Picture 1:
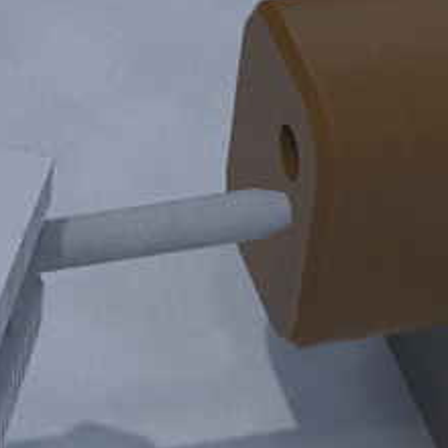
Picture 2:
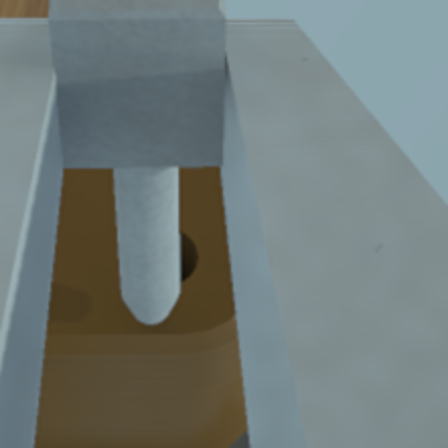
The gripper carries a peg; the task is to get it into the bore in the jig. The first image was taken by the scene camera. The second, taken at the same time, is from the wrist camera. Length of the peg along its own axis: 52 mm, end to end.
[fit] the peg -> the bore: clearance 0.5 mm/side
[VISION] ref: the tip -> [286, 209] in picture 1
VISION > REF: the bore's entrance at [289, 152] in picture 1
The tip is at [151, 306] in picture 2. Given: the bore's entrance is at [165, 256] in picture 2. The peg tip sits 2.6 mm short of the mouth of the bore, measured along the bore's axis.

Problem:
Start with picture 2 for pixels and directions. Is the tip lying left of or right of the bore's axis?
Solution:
Left
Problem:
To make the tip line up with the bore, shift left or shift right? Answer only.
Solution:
Right
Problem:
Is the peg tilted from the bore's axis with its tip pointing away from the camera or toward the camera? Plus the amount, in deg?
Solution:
1 degree toward
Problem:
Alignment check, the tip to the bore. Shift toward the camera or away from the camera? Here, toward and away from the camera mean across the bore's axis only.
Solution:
Away
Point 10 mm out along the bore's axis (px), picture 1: [205, 165]
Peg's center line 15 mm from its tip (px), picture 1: [158, 228]
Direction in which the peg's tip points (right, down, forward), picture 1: [0.98, -0.15, 0.15]
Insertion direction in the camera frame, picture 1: [0.97, -0.16, 0.17]
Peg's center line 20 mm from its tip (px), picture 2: [146, 192]
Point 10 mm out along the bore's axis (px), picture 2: [165, 204]
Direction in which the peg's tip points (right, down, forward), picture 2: [0.02, 0.73, 0.69]
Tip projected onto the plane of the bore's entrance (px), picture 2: [151, 319]
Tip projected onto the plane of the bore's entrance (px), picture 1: [307, 205]
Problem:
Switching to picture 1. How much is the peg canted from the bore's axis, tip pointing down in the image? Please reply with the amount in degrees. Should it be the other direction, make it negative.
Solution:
0
